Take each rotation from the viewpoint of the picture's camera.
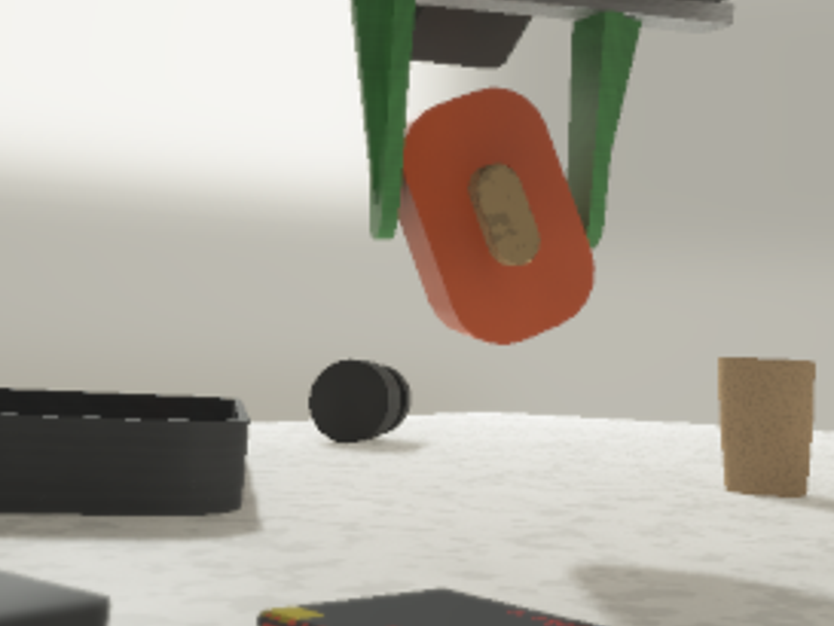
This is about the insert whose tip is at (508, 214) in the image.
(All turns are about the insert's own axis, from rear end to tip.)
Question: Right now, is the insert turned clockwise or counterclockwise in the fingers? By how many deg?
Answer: Counterclockwise, 23°
